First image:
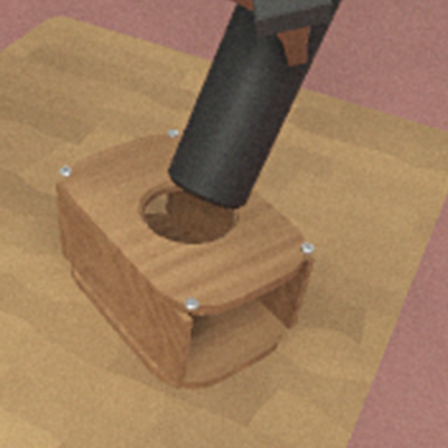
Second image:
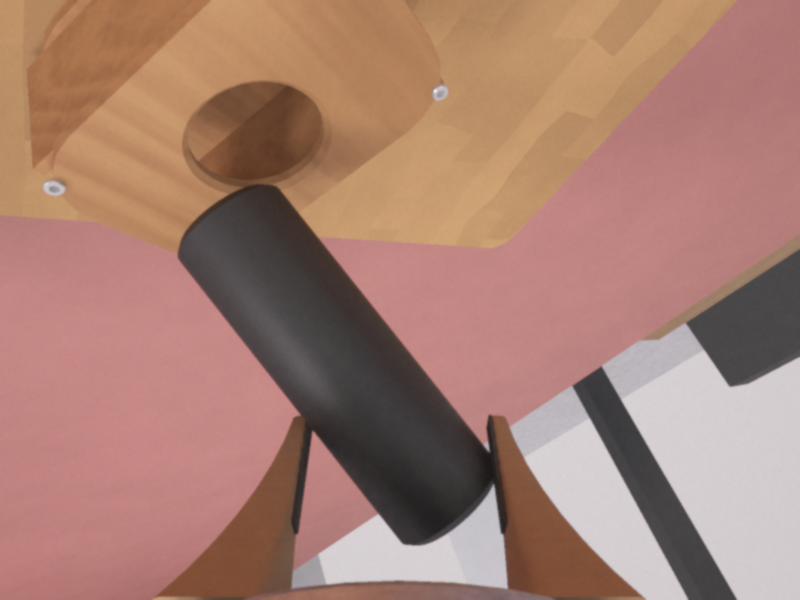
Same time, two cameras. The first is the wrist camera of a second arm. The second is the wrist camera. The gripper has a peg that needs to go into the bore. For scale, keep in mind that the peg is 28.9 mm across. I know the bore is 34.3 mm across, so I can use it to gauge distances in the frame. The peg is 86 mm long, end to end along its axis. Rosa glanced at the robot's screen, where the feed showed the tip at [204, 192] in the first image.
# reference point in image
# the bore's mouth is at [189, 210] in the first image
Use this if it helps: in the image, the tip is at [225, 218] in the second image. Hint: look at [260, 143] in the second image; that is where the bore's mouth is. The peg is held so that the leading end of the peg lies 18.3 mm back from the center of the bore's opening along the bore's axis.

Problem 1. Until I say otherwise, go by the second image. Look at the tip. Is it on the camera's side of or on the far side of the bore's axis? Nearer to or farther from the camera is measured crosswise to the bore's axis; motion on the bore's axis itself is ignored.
far side
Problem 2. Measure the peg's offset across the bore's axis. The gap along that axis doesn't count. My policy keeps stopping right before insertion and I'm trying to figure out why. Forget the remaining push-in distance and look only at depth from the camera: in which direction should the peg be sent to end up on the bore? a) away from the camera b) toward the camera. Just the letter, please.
b
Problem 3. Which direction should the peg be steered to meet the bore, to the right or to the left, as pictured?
It should be steered to the right.
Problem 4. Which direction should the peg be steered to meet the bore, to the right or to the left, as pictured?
It should be steered to the right.
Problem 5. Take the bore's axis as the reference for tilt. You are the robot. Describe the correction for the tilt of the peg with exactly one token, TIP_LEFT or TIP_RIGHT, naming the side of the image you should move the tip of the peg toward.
TIP_RIGHT
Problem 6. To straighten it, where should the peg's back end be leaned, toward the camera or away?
It should be leaned toward the camera.
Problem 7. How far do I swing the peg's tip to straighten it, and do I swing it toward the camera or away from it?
21.5°, away from the camera
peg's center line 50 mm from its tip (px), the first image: [269, 44]
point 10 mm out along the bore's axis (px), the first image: [191, 188]
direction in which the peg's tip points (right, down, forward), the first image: [-0.38, 0.83, 0.41]
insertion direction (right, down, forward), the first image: [-0.05, 0.65, 0.76]
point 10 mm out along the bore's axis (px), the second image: [269, 172]
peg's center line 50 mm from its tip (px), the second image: [356, 383]
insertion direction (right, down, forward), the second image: [-0.34, -0.82, 0.46]
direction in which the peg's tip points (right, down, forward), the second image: [-0.62, -0.78, 0.03]
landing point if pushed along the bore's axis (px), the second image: [211, 164]
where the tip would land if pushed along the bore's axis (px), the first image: [199, 233]
